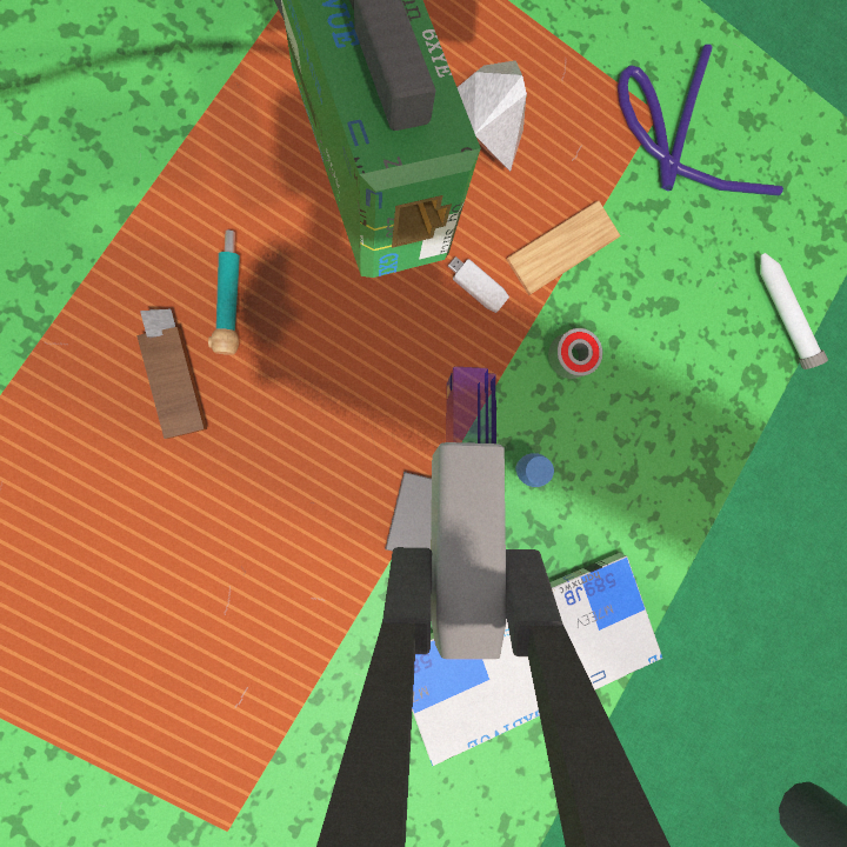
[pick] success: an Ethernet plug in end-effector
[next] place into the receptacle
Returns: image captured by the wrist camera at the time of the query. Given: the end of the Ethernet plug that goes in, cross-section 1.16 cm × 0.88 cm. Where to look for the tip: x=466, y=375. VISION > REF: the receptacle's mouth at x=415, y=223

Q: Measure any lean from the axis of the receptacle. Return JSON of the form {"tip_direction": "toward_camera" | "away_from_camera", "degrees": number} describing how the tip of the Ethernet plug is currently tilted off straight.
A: {"tip_direction": "away_from_camera", "degrees": 5}
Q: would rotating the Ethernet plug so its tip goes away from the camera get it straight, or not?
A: no
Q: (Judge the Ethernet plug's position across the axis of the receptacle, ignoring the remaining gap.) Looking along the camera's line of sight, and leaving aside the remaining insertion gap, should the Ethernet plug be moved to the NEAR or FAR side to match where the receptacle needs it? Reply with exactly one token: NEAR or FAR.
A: NEAR
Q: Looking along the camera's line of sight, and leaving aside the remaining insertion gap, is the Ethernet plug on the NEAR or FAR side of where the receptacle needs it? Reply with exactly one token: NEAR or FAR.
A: FAR
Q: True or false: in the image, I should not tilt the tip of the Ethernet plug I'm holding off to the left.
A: False
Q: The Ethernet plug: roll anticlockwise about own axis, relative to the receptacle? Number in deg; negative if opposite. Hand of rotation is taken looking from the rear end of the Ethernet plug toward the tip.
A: 2
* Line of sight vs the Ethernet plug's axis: 73°
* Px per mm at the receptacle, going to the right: 5.4
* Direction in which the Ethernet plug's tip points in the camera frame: [0.02, -0.98, 0.20]
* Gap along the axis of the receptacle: 28.2 mm
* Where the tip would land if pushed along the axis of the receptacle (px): x=421, y=251
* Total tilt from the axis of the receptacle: 19°
